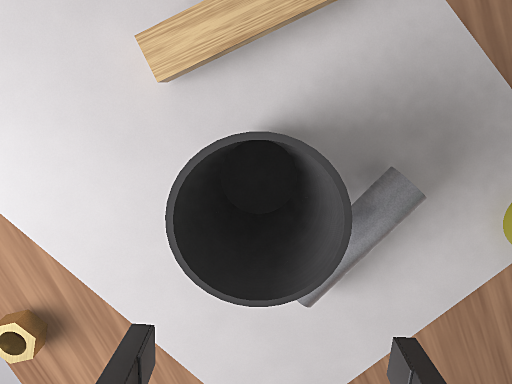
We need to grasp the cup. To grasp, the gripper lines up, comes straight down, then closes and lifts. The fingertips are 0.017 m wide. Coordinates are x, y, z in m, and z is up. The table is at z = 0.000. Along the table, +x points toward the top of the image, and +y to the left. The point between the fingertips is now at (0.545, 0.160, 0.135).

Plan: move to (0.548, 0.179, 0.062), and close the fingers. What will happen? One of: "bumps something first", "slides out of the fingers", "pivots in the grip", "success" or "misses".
bumps something first

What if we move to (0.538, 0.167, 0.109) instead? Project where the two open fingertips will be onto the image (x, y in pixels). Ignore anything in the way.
(158, 319) and (354, 328)

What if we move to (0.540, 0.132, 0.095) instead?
(237, 296) and (419, 306)
